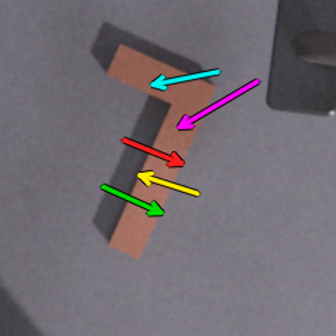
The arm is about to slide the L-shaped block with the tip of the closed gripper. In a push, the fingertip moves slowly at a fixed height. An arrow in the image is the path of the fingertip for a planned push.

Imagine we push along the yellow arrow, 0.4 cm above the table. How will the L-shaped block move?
It slides, and turns clockwise by about 20° (seen from above).
